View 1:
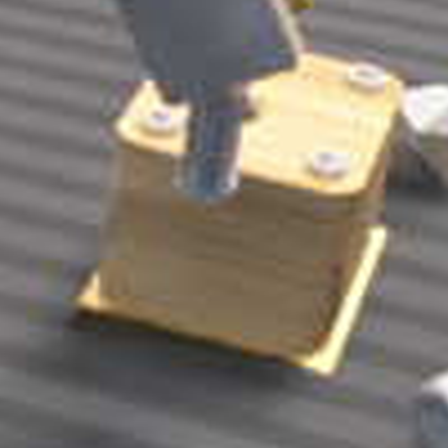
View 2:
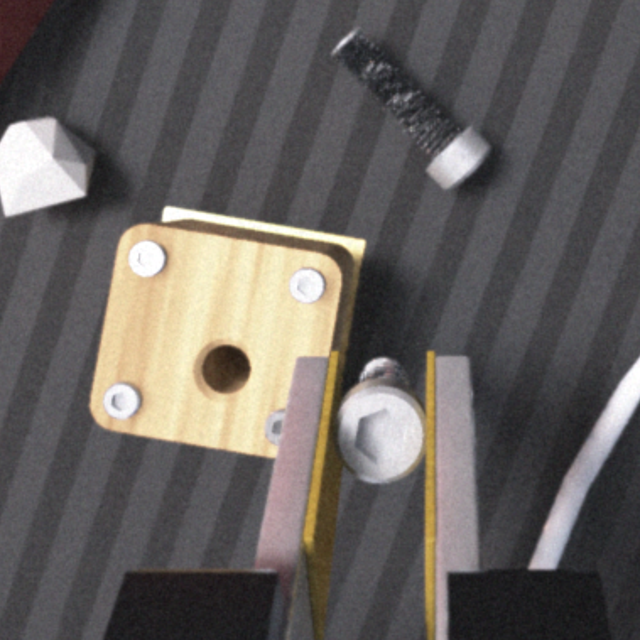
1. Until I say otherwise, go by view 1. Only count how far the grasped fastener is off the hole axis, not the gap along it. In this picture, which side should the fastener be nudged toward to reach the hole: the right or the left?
It should be nudged toward the right.

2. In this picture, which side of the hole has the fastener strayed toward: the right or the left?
It has strayed toward the left.

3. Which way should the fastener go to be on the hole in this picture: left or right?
right

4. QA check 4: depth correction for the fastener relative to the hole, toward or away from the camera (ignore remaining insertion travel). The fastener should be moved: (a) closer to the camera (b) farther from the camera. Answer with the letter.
b

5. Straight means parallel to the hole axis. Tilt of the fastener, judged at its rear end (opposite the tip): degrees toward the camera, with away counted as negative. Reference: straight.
2°

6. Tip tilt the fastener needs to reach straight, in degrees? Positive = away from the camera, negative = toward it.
-2°

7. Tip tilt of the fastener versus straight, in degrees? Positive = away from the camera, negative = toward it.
+2°
